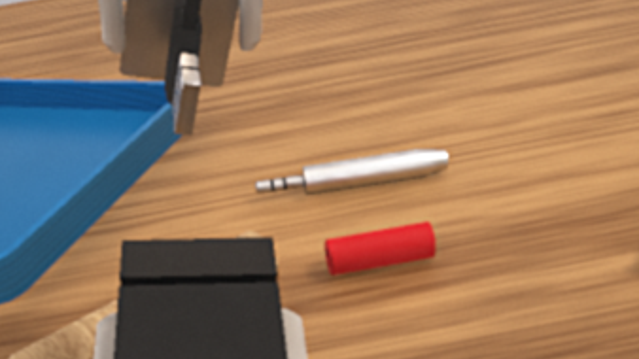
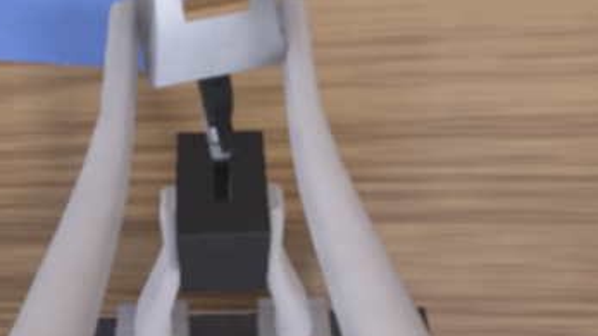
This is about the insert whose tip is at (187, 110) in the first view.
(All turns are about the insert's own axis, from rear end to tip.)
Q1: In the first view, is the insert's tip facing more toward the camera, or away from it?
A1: Toward
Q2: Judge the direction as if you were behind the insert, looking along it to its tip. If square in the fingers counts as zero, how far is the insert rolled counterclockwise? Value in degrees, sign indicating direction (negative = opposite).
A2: 10.3
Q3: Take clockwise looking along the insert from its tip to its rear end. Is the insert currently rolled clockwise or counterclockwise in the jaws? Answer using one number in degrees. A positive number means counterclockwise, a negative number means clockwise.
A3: -10.3
